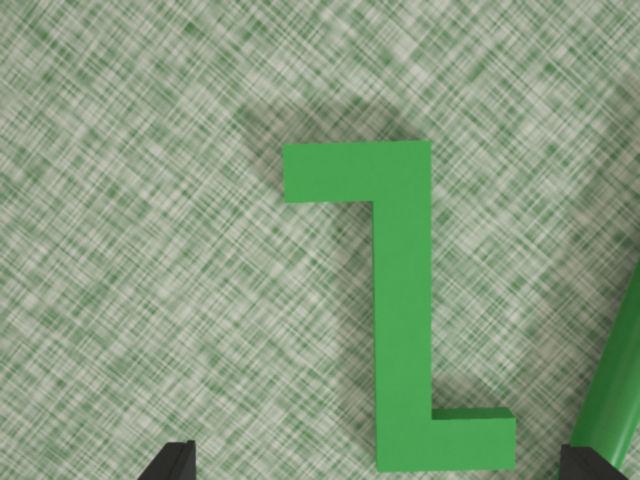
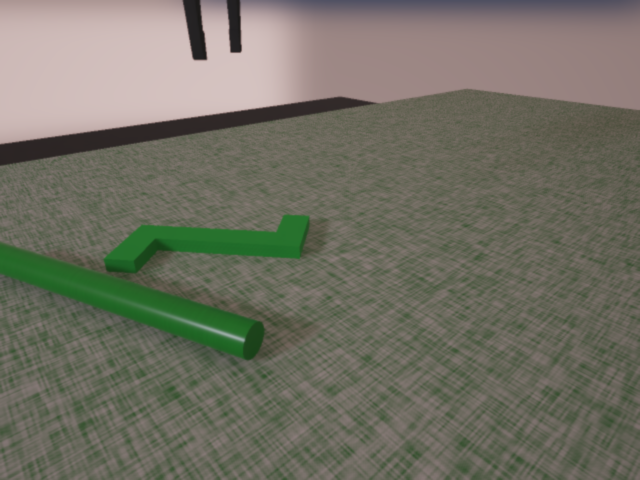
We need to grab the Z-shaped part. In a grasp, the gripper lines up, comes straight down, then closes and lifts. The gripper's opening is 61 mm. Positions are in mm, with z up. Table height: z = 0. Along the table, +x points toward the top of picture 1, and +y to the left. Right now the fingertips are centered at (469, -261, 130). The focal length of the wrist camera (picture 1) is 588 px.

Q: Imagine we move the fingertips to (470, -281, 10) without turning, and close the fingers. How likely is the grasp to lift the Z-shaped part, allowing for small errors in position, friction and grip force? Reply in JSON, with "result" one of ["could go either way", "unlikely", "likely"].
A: {"result": "could go either way"}

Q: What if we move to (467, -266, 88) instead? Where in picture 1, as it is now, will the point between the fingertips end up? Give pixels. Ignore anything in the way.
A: (378, 377)

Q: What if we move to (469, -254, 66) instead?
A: (329, 341)
